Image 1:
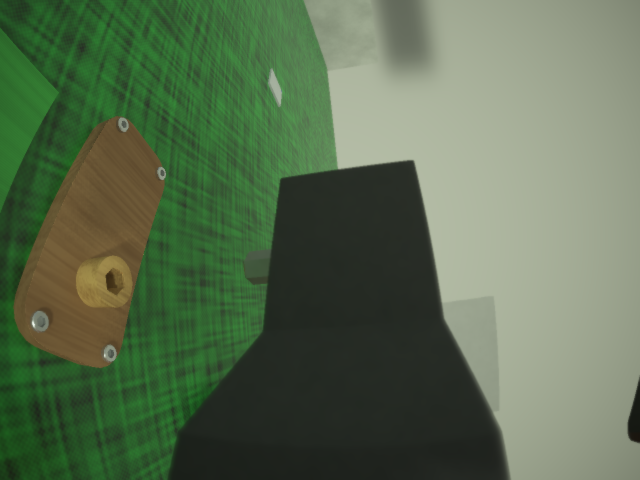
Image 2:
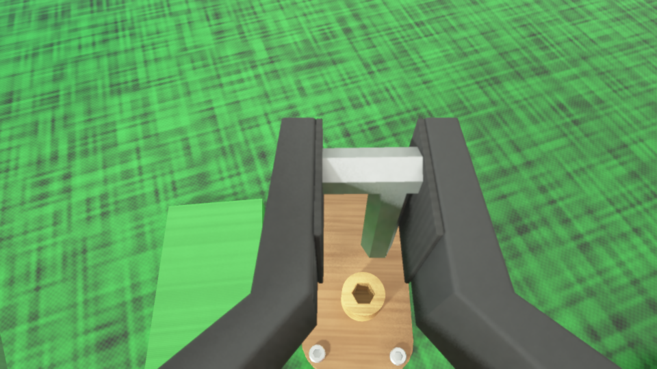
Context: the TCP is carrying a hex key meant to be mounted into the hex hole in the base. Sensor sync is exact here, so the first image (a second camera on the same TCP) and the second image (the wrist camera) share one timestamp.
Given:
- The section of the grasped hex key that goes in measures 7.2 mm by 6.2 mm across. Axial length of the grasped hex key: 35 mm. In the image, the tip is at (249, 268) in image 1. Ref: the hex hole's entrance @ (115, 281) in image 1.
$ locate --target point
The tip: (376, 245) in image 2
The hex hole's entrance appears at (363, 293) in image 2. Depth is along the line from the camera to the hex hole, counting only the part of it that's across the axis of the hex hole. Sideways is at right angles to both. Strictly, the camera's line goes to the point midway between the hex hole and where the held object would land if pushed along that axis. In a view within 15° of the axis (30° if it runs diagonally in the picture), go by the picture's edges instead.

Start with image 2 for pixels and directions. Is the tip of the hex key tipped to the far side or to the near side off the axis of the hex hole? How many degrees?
Far side, 1°

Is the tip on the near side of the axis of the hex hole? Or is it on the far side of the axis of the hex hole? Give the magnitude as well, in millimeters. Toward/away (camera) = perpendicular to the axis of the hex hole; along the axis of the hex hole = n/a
0.0 mm

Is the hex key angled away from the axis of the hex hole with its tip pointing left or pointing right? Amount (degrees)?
Right, 1°
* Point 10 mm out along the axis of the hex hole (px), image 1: (140, 279)
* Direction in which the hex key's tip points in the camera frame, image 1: [-0.97, 0.12, 0.21]
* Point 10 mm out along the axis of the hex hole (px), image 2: (366, 284)
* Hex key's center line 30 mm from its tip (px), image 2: (393, 176)
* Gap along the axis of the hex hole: 41.7 mm
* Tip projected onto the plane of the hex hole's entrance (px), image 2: (361, 292)
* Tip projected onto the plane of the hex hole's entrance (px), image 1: (114, 279)

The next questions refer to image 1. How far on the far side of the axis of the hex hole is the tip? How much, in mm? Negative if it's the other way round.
-0.4
